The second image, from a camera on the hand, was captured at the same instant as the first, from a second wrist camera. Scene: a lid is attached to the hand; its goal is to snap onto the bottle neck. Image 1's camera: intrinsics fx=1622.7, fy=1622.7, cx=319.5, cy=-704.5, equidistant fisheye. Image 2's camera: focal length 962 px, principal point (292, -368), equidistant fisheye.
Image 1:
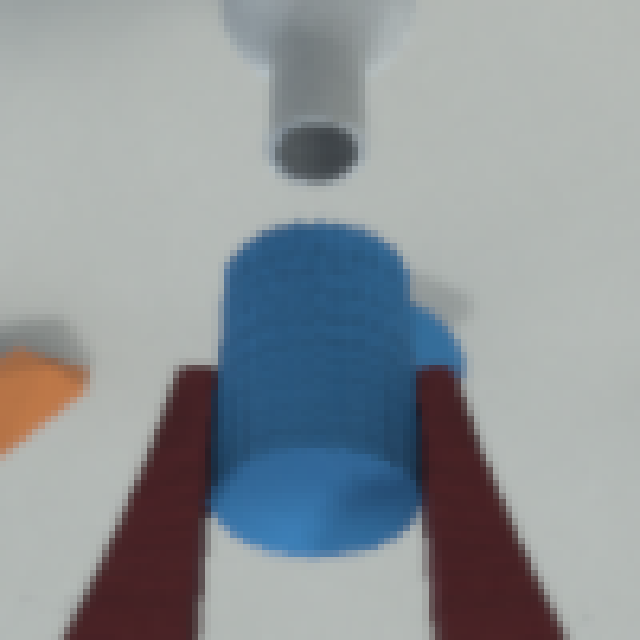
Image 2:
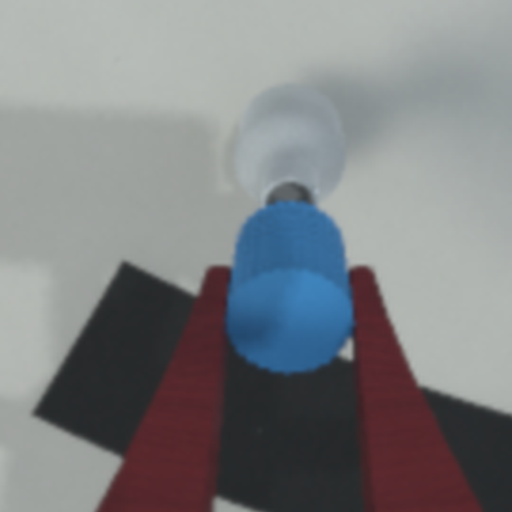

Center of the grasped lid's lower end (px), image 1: (316, 282)
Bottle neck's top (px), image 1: (317, 153)
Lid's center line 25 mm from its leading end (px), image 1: (316, 471)
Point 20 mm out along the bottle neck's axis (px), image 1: (316, 279)
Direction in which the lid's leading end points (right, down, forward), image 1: [0.00, -0.22, 0.98]
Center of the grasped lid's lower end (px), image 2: (289, 247)
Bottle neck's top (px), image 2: (289, 203)
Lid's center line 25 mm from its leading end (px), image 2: (289, 310)
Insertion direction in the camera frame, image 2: [0.00, 0.22, 0.98]
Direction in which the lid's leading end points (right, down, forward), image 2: [0.00, 0.22, 0.98]
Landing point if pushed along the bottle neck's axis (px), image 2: (290, 206)
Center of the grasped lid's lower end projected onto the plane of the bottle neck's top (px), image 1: (317, 149)

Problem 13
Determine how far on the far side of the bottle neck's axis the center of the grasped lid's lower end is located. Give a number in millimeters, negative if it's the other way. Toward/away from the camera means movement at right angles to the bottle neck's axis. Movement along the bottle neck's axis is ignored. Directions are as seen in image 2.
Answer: 0.7

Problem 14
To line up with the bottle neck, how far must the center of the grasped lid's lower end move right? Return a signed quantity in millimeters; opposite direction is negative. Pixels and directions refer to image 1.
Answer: 0.0
